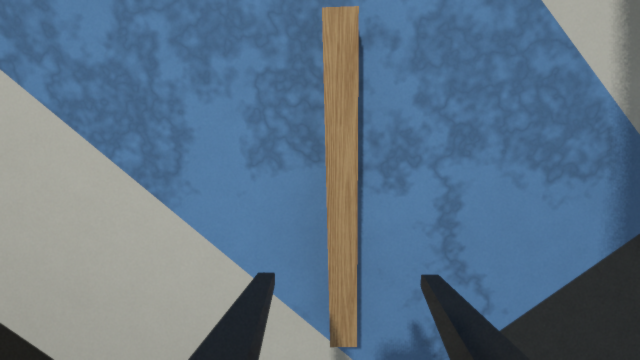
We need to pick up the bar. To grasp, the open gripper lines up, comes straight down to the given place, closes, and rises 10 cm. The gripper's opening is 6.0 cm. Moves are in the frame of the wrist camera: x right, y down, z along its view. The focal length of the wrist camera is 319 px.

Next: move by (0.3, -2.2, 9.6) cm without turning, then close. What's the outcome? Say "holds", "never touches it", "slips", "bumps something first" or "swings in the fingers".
never touches it

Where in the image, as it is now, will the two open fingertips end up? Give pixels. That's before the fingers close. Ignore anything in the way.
(297, 205) and (382, 206)

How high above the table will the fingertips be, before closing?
3.0 cm

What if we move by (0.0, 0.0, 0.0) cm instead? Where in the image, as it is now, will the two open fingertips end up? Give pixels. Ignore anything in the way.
(274, 278) and (420, 280)

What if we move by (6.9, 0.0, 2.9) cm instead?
(420, 259) and (540, 261)

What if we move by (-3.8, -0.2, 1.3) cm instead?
(194, 264) and (326, 266)

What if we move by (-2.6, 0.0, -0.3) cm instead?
(208, 279) and (358, 281)

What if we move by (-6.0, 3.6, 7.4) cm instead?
(198, 297) and (291, 298)

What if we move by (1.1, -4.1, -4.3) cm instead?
(292, 177) and (508, 179)

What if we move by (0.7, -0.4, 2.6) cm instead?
(296, 252) and (418, 253)
